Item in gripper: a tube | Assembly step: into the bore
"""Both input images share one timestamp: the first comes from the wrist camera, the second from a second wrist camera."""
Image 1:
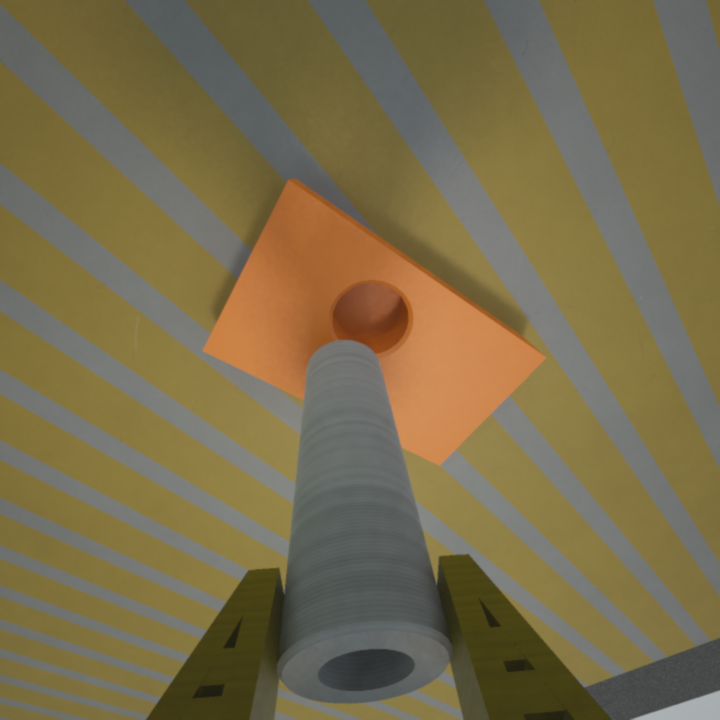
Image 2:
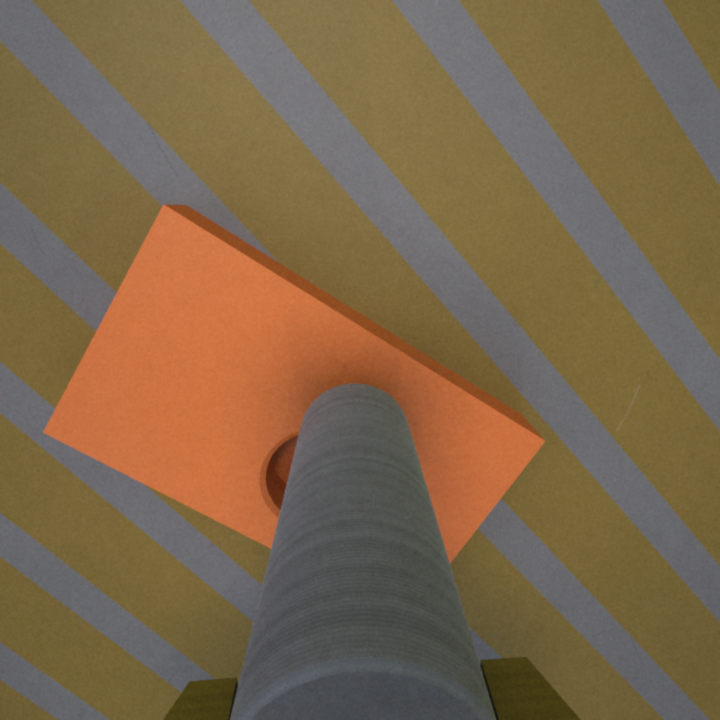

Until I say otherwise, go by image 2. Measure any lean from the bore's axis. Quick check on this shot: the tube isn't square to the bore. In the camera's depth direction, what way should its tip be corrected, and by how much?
Toward the camera, 1.7°
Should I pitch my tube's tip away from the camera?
No.
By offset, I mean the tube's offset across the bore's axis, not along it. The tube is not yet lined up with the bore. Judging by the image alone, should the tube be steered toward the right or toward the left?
Toward the left
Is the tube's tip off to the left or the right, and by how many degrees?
The right, 1.5°
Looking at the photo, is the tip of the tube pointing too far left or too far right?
It's pointing too far right.
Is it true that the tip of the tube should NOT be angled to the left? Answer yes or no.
no
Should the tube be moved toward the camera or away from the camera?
away from the camera
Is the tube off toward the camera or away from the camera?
toward the camera
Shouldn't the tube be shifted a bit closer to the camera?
No
